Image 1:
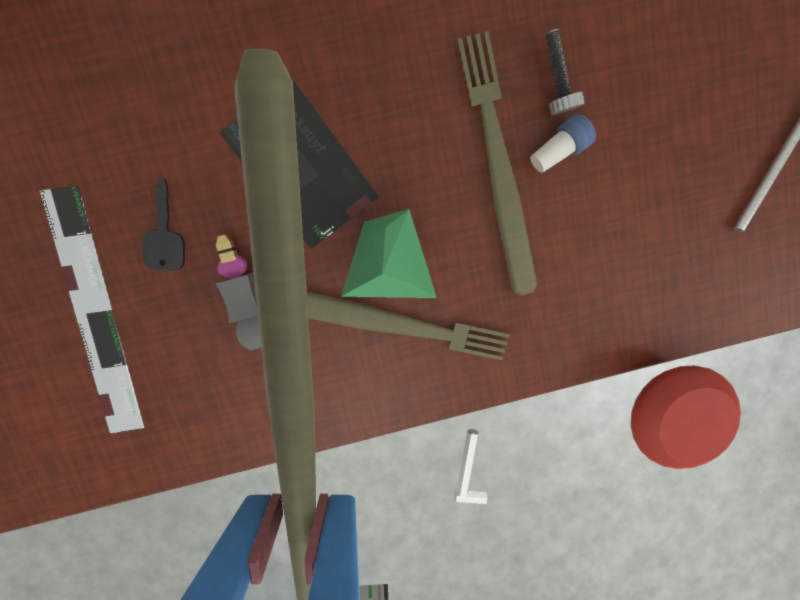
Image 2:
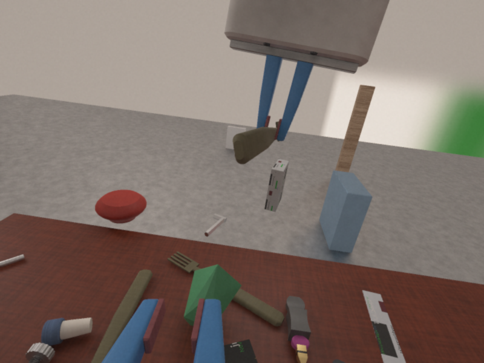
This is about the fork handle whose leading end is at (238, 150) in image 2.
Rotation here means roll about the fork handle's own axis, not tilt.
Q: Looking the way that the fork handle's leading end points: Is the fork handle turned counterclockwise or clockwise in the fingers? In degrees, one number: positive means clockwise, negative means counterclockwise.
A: 22
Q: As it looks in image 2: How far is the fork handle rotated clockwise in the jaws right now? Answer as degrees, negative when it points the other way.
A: -22
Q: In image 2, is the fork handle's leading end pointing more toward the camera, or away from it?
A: Toward
